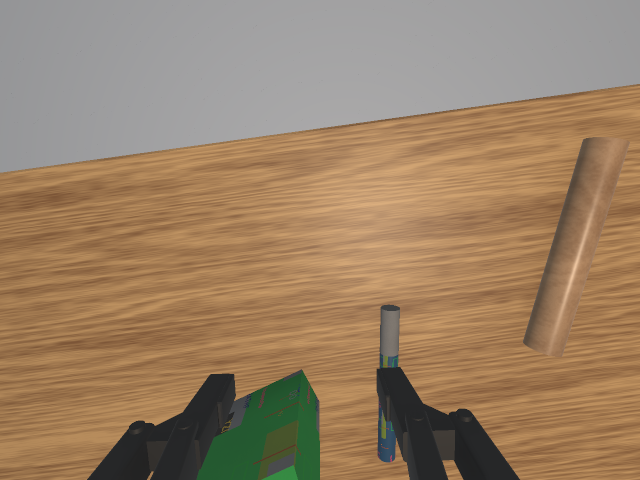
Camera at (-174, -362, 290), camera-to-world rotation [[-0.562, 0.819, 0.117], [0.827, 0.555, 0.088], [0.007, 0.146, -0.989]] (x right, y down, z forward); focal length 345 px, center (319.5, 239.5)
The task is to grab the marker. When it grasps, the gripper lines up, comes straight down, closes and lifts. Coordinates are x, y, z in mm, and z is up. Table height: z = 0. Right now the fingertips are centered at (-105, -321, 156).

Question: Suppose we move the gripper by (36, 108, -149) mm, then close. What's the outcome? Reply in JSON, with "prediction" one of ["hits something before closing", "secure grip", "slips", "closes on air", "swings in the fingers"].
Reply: {"prediction": "secure grip"}

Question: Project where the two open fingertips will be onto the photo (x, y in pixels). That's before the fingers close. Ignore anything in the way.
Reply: (356, 384) and (423, 381)

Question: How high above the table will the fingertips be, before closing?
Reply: 6 mm

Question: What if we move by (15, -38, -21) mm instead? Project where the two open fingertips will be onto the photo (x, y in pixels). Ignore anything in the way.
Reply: (160, 342) and (285, 338)

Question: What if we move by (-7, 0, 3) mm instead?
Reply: (243, 374) and (387, 369)
